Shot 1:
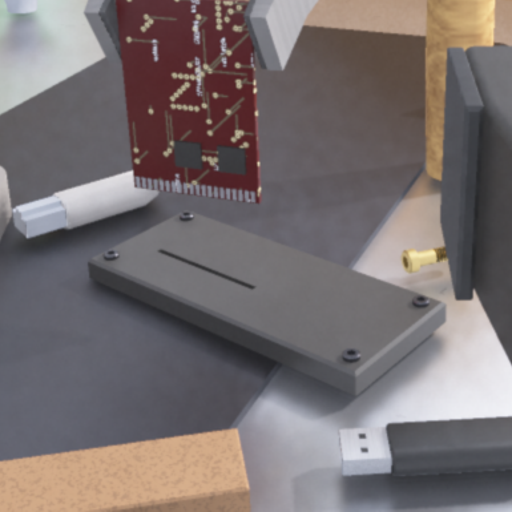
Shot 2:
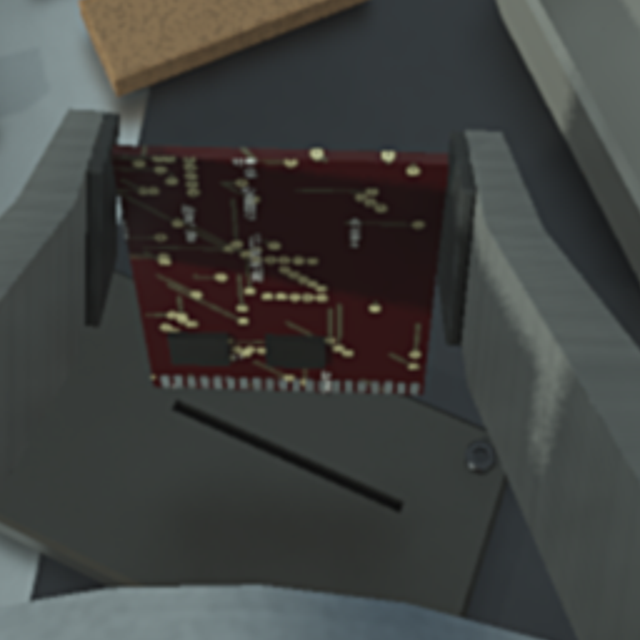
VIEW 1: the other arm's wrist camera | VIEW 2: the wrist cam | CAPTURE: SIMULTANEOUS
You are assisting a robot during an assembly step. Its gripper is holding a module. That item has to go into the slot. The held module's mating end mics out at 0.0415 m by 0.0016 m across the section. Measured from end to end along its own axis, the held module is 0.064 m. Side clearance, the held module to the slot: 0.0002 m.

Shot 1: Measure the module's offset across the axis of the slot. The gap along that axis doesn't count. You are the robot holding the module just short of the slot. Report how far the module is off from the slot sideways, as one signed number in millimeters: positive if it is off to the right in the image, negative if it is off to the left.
-0.9 mm
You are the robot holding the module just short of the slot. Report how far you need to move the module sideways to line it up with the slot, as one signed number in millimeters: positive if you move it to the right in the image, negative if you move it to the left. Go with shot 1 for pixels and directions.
+0.9 mm
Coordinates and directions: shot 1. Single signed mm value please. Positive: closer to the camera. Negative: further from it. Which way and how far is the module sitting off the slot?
0.7
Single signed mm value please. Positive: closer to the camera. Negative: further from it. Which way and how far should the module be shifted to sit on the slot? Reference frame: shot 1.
-0.7
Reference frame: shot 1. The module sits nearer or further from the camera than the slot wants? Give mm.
Nearer, 0.7 mm.
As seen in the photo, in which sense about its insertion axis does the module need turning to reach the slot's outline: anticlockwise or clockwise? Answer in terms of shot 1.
clockwise
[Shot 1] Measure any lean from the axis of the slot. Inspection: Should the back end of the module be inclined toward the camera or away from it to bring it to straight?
The back end should be inclined 3.1° away from the camera.
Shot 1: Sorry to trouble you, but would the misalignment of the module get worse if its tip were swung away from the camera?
Yes
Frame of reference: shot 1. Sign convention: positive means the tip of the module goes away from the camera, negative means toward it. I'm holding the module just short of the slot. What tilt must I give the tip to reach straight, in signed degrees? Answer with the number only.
-3.1
